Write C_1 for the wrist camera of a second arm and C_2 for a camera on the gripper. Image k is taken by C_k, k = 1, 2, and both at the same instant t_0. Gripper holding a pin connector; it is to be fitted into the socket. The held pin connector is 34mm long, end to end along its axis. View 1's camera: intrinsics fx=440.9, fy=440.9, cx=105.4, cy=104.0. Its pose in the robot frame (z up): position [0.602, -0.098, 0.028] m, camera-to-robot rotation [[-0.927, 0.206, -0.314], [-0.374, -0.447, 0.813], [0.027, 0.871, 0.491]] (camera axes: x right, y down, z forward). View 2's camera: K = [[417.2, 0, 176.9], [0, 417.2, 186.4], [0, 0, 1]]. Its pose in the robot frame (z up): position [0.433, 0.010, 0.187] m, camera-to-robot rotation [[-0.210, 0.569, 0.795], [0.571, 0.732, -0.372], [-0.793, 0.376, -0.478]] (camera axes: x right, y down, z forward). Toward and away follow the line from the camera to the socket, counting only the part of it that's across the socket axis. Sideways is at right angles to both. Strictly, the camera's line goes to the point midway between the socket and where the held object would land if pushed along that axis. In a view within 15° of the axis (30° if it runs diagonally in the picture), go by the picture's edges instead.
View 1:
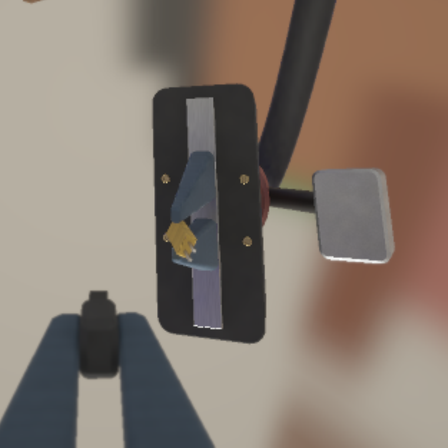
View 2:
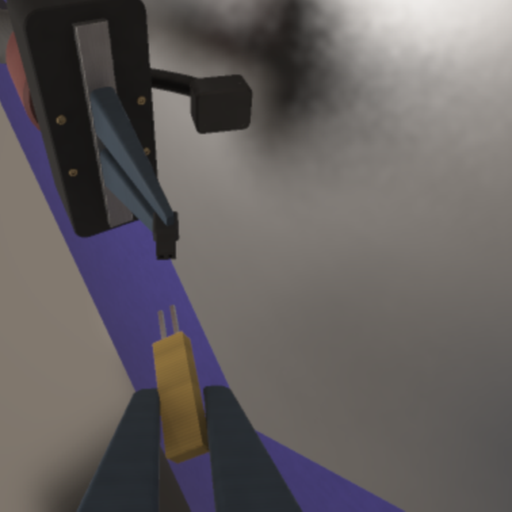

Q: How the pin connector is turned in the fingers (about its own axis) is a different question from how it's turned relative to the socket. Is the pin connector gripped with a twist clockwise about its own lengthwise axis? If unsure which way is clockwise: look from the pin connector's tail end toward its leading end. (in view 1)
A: No

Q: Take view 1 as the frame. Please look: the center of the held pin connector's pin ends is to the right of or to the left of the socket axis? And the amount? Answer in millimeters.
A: Right, 30.3 mm

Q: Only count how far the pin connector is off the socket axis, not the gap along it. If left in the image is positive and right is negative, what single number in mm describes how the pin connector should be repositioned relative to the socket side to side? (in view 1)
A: +30.3 mm

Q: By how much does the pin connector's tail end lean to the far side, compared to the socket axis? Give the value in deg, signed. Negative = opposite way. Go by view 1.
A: -6

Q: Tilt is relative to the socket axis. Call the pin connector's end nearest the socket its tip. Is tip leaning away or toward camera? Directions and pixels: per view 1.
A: away

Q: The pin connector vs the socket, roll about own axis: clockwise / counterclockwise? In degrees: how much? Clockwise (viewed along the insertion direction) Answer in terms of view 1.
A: Counterclockwise, 26°
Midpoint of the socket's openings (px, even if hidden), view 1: (98, 307)
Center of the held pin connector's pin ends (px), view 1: (192, 255)
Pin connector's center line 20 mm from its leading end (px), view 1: (181, 237)
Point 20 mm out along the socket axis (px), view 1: (98, 282)
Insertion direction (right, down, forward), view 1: [0.02, -0.11, -0.99]
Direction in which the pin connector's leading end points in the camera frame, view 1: [0.02, 0.01, -1.00]
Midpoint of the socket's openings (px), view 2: (166, 256)
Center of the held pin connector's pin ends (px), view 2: (166, 308)
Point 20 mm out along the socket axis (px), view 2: (166, 299)
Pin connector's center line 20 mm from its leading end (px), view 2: (178, 385)
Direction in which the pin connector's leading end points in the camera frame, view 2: [-0.15, -0.62, 0.77]
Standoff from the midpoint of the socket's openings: 47.0 mm
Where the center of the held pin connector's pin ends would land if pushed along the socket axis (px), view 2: (164, 192)
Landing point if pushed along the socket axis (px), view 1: (234, 300)
